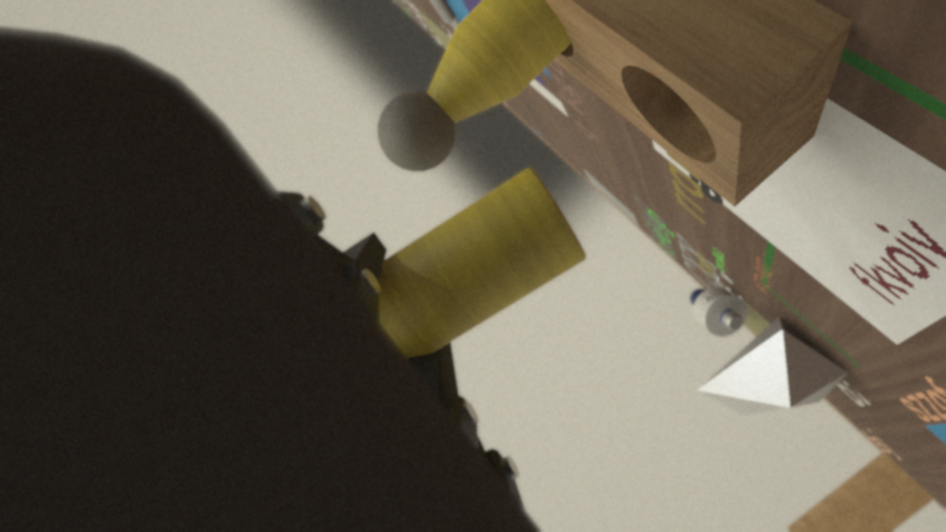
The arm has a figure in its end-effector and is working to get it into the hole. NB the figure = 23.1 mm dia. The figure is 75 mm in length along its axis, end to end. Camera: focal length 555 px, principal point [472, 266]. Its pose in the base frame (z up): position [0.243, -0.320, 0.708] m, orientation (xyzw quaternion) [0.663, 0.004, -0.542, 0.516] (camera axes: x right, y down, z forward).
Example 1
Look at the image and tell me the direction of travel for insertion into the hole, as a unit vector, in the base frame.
[0.00, 0.00, -1.00]
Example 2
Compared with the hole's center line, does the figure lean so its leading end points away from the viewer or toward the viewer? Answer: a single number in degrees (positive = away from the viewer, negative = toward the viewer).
1
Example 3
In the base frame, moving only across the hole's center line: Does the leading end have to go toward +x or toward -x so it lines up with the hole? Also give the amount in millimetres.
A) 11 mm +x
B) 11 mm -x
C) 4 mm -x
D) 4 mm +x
C
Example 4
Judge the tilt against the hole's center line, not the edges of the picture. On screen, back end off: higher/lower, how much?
Higher, 11°
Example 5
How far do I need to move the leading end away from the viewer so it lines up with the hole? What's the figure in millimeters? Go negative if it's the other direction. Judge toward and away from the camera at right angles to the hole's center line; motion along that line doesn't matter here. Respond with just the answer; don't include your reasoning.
6
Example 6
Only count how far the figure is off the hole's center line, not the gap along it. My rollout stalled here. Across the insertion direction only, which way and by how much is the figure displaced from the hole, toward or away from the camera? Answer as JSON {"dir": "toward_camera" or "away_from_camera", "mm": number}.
{"dir": "toward_camera", "mm": 6}
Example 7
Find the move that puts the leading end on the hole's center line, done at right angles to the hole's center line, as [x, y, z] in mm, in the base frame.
[-3.7, -4.8, 0.0]
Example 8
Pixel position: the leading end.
[558, 212]
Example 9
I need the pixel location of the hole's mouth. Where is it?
[666, 115]
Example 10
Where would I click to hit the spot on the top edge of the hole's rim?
[622, 69]
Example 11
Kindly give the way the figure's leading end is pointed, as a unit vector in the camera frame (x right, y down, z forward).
[0.84, -0.53, -0.11]
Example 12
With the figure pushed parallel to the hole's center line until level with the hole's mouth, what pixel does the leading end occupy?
[671, 107]
